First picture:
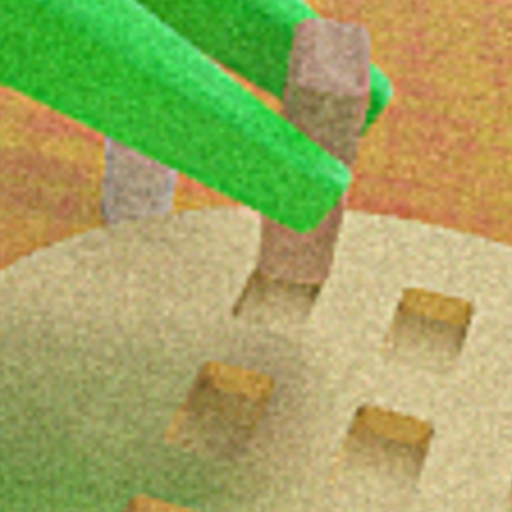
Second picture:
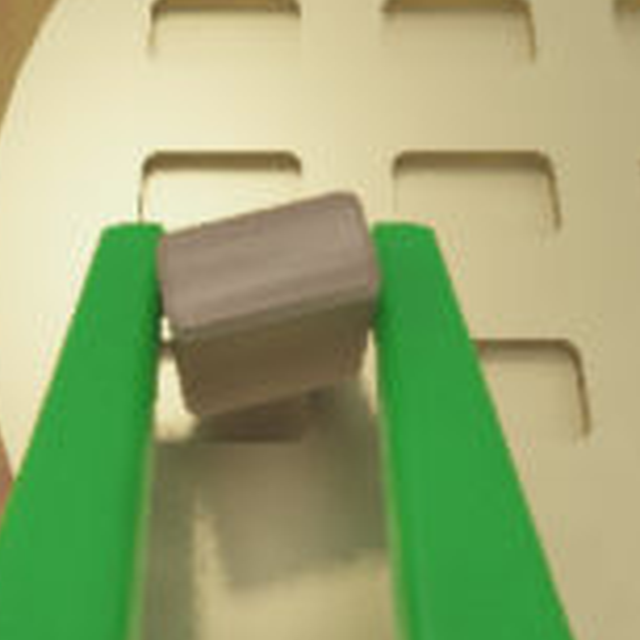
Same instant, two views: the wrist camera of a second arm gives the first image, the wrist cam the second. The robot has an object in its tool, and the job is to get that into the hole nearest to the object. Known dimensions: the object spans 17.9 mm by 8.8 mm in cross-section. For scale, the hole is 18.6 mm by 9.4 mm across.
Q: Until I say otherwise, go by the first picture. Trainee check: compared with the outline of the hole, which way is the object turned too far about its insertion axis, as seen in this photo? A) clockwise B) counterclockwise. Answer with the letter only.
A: B

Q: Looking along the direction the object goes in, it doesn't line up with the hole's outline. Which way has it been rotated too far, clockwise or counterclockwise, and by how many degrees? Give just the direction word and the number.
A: counterclockwise 13

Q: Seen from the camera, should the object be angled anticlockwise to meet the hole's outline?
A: No

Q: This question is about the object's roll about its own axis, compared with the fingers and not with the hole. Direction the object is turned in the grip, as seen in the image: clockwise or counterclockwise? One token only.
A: counterclockwise

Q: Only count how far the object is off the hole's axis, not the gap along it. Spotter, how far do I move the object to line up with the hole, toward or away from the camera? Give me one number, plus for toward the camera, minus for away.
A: -5.3 mm

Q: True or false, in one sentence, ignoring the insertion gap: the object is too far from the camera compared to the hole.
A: False, it is not too far from the camera.
